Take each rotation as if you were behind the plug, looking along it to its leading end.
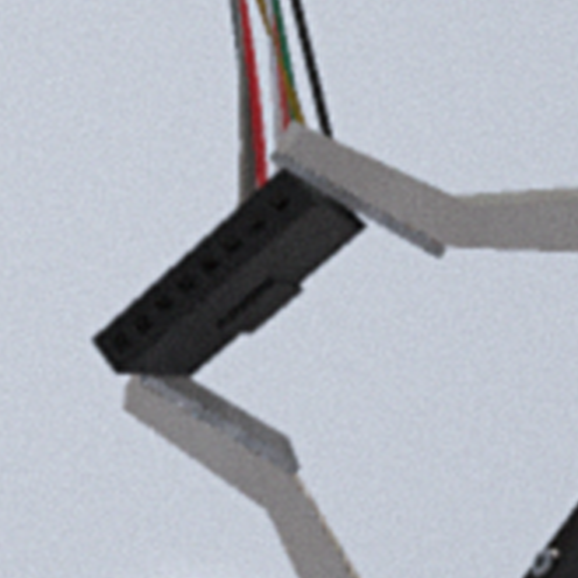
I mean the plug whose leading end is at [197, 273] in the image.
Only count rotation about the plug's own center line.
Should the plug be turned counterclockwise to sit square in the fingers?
No

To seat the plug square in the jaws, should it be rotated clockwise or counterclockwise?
Clockwise
